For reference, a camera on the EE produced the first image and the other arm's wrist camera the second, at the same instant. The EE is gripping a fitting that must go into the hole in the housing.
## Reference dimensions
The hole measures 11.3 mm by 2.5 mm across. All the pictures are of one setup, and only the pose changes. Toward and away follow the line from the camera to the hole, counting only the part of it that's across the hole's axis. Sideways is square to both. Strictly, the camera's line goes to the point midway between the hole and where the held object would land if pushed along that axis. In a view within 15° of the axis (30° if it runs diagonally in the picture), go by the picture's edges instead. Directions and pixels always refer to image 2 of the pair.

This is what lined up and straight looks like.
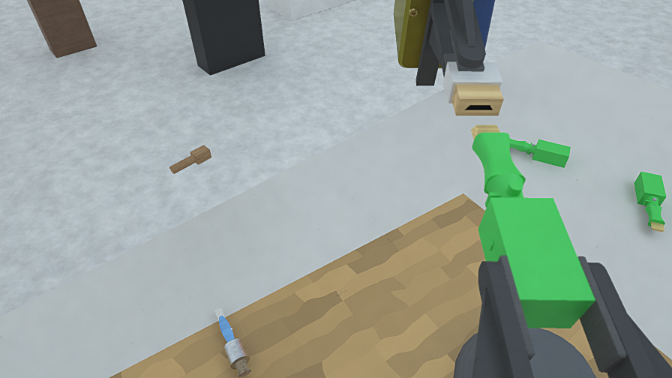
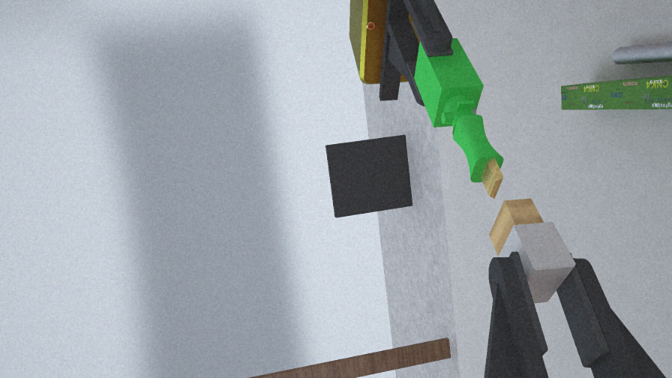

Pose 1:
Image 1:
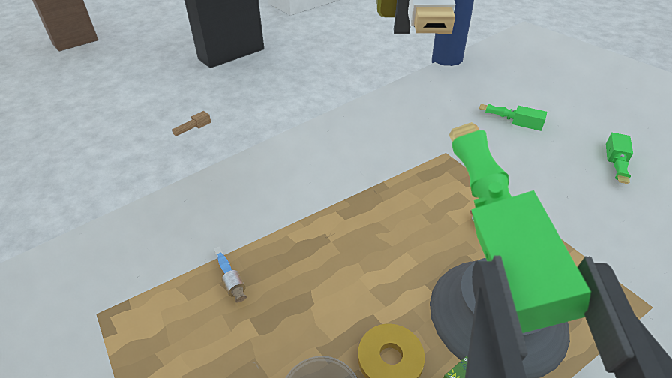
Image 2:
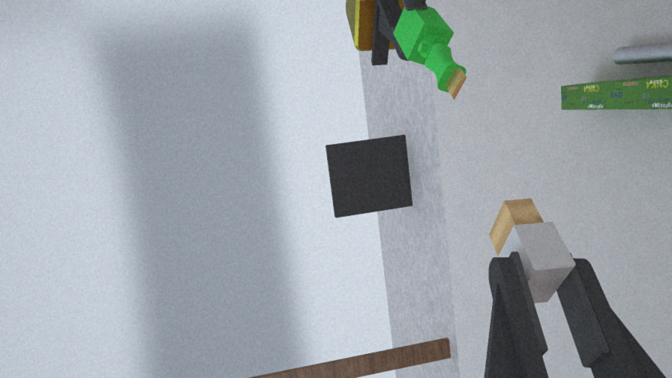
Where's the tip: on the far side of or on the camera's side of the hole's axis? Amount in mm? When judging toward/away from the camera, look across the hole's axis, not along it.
Far side, 4.0 mm
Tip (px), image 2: (458, 88)
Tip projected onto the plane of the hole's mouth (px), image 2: (522, 219)
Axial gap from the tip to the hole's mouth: 68.0 mm

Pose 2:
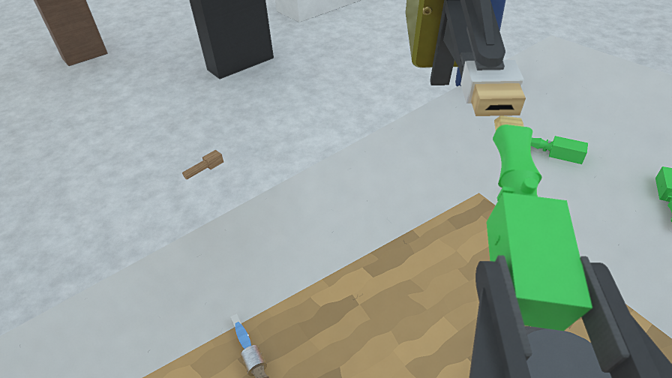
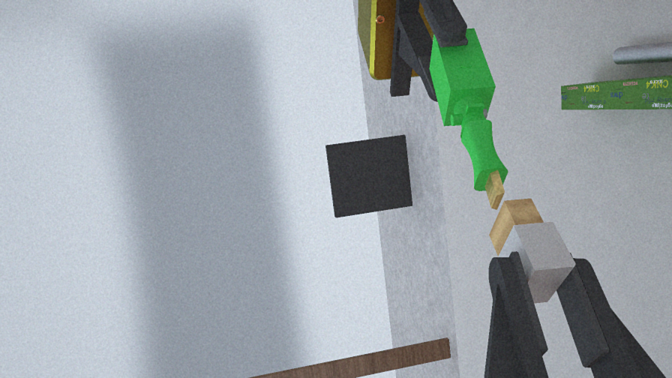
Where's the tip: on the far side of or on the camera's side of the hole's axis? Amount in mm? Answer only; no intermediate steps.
Far side, 1.1 mm
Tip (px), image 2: (497, 201)
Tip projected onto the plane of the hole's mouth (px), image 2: (506, 220)
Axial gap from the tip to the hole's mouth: 7.6 mm

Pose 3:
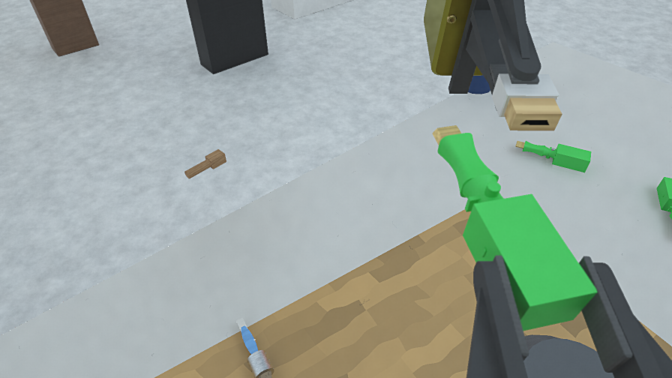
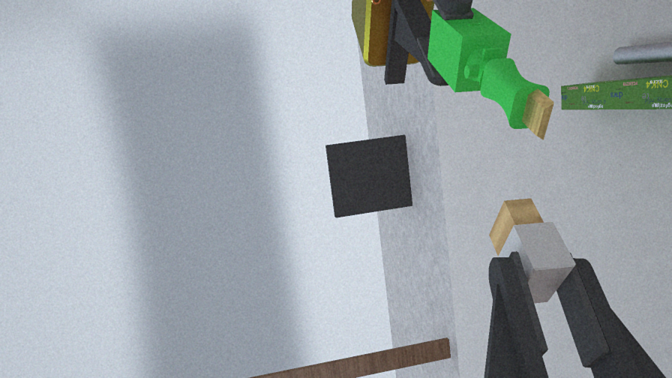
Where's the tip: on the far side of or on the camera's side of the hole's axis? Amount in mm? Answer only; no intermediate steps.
Camera's side, 28.1 mm
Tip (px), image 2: (544, 122)
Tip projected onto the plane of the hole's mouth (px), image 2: (550, 132)
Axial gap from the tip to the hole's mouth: 3.7 mm

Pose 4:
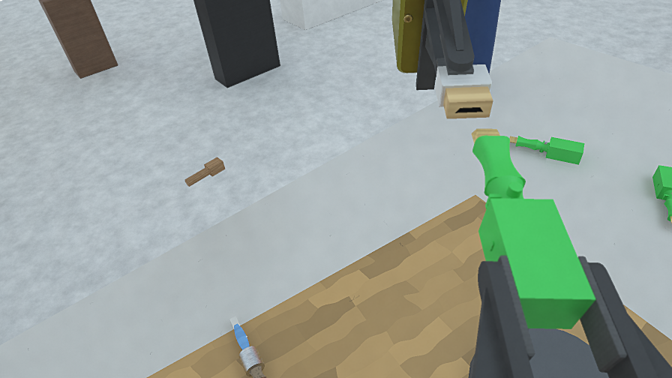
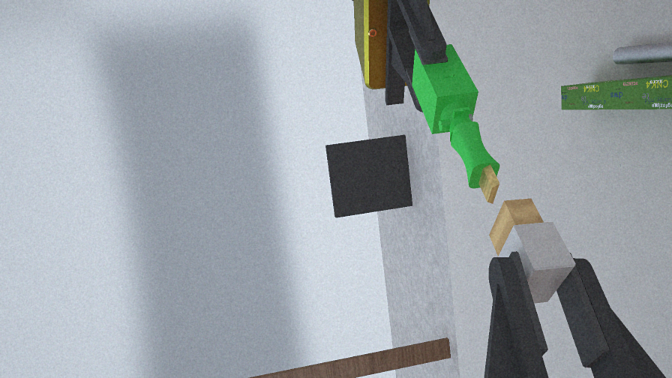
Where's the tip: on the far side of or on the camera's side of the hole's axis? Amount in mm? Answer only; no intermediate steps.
Far side, 3.6 mm
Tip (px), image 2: (493, 194)
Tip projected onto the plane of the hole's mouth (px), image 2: (506, 224)
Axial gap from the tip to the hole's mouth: 12.6 mm

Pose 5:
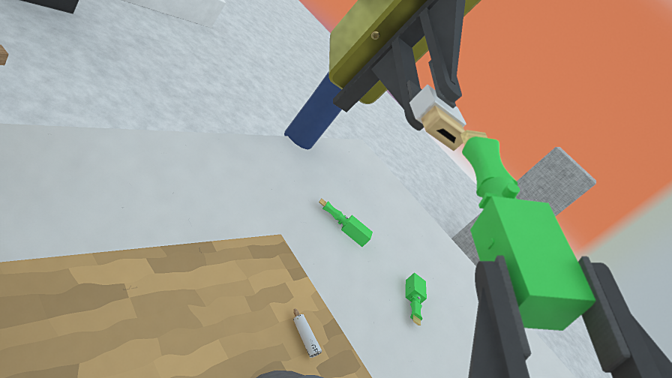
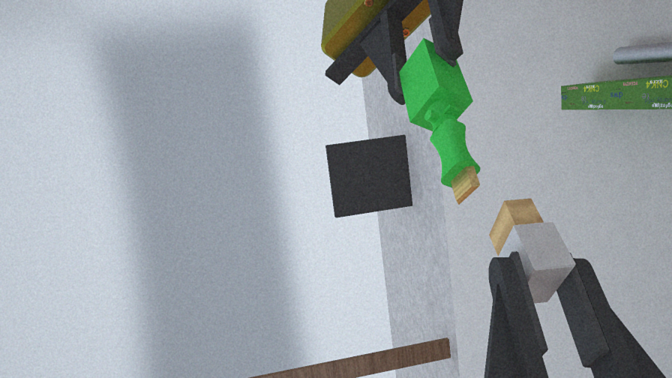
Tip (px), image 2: (466, 194)
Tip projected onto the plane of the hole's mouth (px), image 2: (477, 220)
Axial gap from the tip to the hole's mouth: 10.6 mm
